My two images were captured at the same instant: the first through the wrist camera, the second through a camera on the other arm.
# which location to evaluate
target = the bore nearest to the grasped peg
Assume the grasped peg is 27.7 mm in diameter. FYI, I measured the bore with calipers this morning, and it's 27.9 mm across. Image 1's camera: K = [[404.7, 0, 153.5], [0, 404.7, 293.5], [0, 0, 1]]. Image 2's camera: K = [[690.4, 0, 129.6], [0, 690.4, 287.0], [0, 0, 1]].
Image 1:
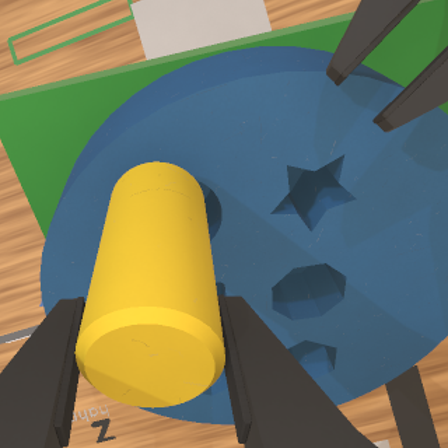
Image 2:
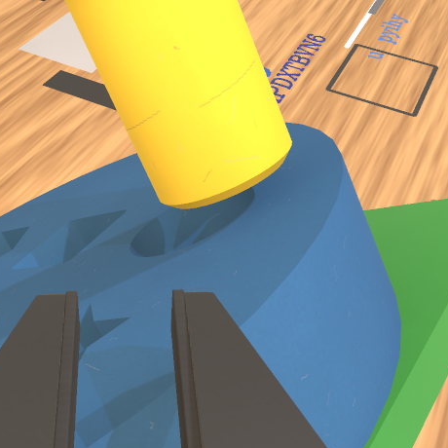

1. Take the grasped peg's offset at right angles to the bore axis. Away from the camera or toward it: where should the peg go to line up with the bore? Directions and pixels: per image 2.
Away from it

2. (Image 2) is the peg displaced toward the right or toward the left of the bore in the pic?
toward the right
